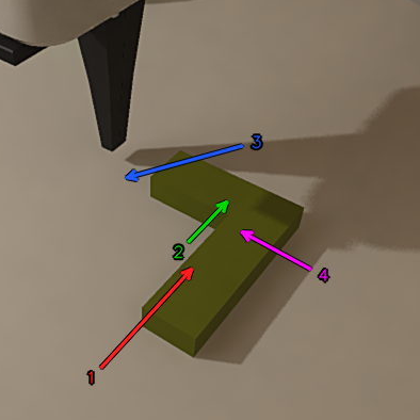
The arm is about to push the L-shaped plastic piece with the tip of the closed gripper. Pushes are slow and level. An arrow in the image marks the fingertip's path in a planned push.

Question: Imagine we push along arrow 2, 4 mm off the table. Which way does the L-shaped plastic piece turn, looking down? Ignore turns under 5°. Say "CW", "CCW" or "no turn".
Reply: CW
